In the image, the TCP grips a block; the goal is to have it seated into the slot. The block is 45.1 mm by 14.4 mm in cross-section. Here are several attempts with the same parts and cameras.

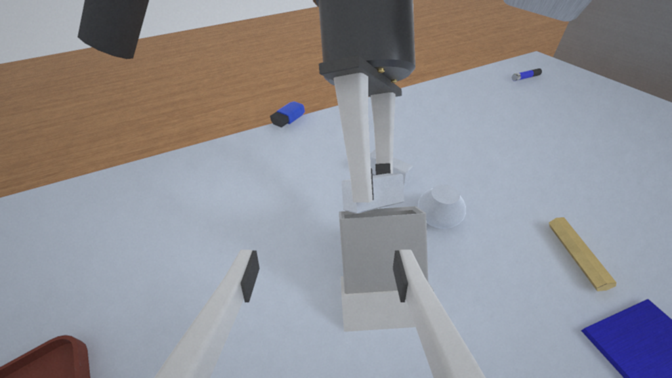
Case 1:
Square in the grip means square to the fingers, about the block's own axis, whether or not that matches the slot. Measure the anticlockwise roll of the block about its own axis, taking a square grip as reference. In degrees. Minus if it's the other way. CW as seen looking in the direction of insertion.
-30

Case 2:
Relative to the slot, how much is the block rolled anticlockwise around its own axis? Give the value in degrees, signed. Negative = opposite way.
36

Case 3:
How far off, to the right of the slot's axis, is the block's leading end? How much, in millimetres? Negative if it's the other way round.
-3.3

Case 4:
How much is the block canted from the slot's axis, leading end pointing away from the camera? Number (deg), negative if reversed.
0

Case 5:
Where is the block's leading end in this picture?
(374, 206)

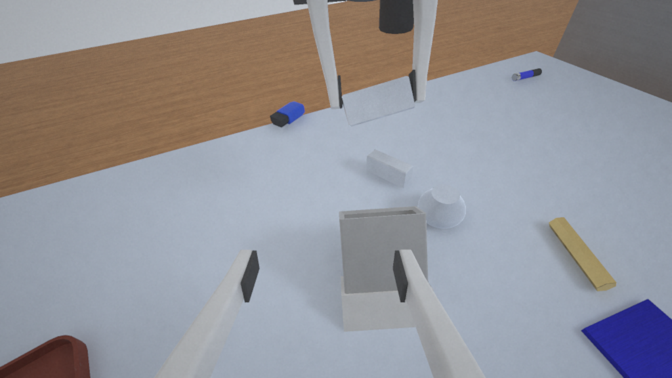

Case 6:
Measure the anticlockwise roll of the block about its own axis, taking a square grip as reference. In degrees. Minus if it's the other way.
1

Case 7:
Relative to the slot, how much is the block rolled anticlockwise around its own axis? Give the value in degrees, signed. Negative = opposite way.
0

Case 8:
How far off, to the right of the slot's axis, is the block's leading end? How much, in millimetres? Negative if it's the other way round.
4.0

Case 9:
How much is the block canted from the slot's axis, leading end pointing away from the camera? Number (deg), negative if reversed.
8

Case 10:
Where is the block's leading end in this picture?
(380, 117)

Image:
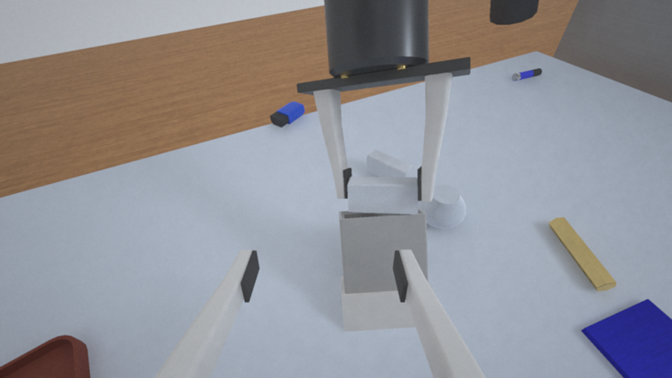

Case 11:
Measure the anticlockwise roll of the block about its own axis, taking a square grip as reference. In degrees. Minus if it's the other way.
14

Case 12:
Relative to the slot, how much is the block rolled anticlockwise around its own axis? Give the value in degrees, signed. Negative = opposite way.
-10

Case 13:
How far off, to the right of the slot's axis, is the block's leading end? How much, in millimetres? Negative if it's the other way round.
1.9

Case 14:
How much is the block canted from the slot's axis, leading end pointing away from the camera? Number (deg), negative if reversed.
16

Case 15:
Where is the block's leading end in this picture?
(382, 209)

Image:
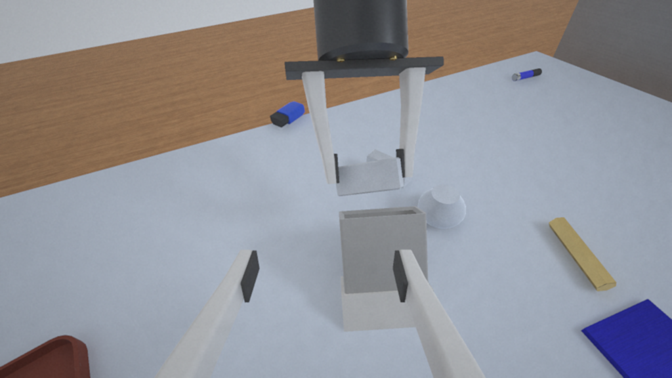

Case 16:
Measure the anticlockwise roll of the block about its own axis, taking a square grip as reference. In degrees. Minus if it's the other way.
-29

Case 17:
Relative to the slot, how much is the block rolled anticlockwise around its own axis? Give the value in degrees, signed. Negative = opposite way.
-21

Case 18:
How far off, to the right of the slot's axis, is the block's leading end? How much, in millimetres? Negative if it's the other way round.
-5.8

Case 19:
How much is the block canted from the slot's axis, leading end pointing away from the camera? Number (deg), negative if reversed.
-4

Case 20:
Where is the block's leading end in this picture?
(370, 191)
